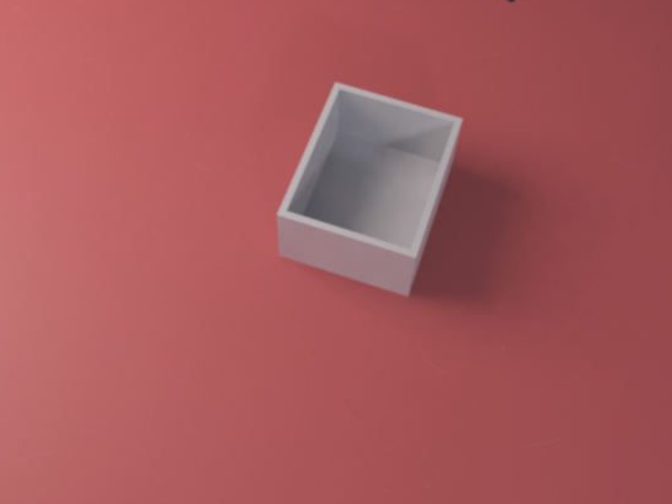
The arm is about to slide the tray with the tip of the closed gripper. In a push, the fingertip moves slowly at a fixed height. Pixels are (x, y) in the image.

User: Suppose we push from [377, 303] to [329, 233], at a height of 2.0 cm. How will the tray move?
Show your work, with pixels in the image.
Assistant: In the image, it goes mostly up.
The center of mass is at [370, 191].
The push's line passes left of the center of mass.
Pushing up, left of the center of mass, turns it clockwise.
Answer: It slides, and turns clockwise by about 20° (seen from above).
